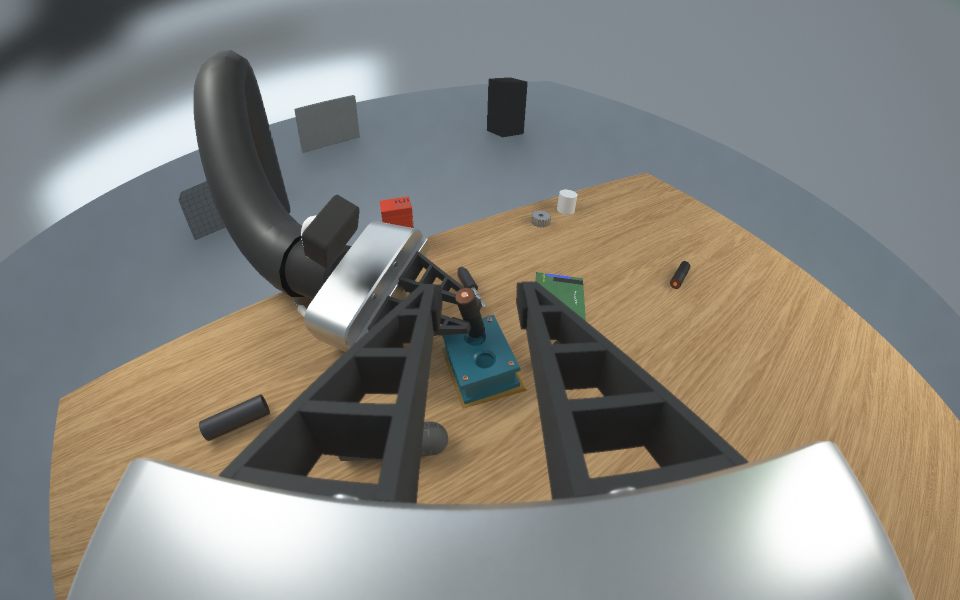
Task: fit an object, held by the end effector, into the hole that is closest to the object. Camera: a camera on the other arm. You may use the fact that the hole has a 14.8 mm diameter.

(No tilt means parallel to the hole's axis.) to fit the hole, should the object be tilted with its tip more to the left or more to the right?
left

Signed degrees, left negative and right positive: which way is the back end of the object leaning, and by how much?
-5.9°

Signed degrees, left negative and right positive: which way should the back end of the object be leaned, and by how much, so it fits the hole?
+5.9°

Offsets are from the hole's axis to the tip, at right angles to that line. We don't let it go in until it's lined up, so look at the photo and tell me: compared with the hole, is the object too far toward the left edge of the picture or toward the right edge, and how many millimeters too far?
Toward the right edge, 1.9 mm

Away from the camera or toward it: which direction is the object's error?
Away from the camera.

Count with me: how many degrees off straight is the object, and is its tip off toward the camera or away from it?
9.9 degrees, away from the camera.

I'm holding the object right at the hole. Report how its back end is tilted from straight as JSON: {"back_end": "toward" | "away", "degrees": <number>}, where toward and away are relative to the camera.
{"back_end": "toward", "degrees": 9.9}
